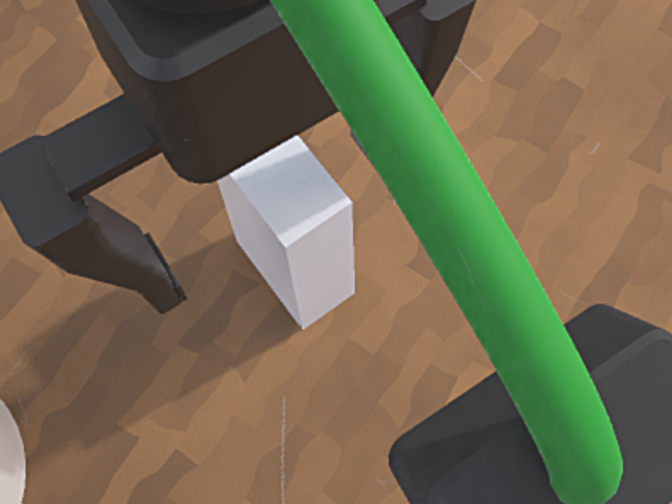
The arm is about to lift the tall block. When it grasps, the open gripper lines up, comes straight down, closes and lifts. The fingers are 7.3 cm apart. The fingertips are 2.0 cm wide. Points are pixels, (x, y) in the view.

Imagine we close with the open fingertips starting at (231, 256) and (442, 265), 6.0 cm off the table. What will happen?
It slips out as the fingers close.
